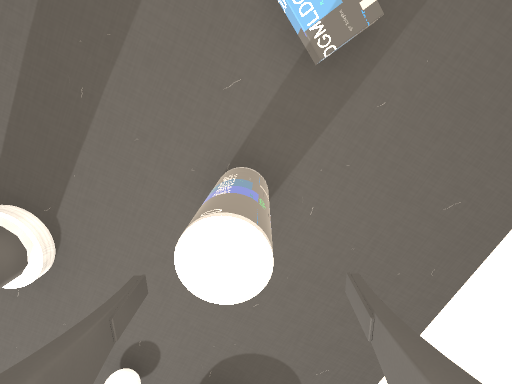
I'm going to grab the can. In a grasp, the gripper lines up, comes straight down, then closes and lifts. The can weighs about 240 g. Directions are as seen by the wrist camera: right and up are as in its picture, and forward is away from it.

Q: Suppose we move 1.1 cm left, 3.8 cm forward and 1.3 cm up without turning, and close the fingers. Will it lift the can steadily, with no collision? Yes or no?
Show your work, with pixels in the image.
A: Open fingertips: (154, 243) and (308, 241)
Their height above the table: 10.7 cm
Way in: clear.
The fingers overlap it by 2.7 cm from their tips.
Width at the pads: 5.2 cm
Once gripped, the pads press on it head-on.
Weight: about 240 g
Center of mass: (235, 216), 0.2 cm horizontally from the middle of where it's gripped
The pads can hold that.
Answer: Yes

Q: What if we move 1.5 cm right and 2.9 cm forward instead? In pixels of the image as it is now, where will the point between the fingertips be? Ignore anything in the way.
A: (272, 266)

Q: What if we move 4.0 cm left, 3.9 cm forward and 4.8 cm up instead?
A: (183, 186)

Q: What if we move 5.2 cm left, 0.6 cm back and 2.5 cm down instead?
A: (134, 339)
